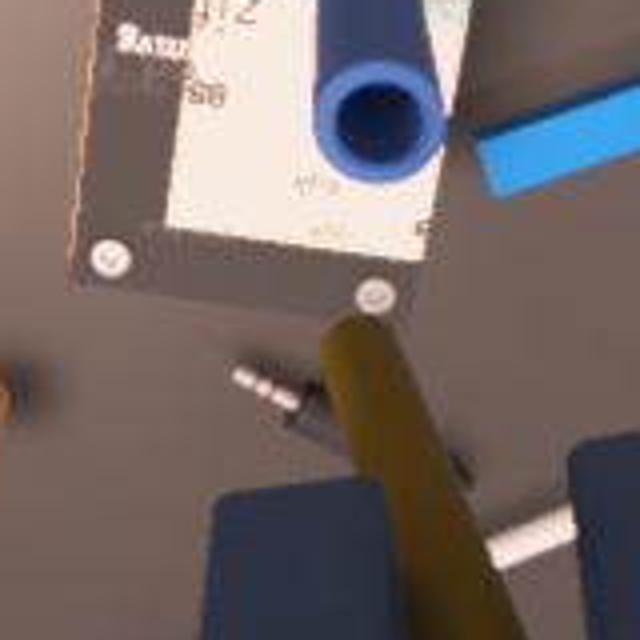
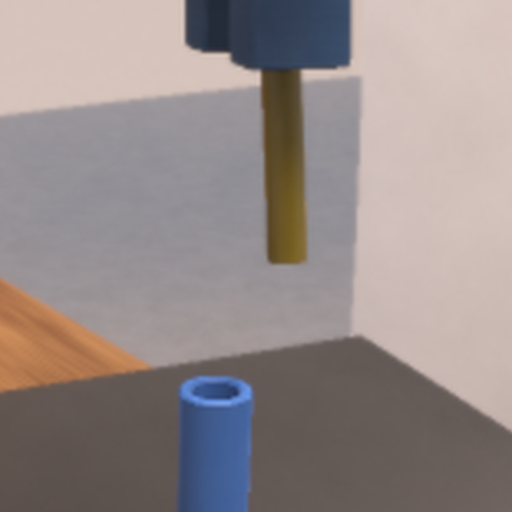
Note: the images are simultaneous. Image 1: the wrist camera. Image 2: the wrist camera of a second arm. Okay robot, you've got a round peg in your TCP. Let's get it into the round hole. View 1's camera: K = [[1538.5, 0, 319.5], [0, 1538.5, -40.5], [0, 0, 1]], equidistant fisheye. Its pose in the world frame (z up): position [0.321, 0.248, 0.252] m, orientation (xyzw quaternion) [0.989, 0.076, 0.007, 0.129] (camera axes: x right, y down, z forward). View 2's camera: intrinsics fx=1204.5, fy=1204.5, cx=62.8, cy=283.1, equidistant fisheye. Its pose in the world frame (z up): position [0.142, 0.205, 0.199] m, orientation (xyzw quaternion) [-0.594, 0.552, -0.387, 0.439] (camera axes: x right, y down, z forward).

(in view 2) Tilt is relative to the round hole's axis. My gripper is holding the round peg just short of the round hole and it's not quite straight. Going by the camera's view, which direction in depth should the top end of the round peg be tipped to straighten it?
Toward the camera
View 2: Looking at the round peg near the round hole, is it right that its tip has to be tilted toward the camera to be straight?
No
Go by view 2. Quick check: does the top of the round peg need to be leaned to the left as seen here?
No.
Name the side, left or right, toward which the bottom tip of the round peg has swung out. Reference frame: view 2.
right
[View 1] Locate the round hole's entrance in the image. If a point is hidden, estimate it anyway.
[379, 124]
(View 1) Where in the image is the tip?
[359, 351]
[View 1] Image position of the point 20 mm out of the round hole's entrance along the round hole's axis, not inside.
[387, 211]
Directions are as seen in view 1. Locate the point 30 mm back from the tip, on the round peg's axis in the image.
[437, 560]
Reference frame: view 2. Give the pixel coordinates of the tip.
[287, 261]
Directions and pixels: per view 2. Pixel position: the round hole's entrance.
[215, 389]
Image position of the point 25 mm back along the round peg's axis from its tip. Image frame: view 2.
[282, 110]
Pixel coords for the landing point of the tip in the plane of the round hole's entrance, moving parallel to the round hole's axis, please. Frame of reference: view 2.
[282, 390]
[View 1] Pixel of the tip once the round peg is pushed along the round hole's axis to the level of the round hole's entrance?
[355, 233]
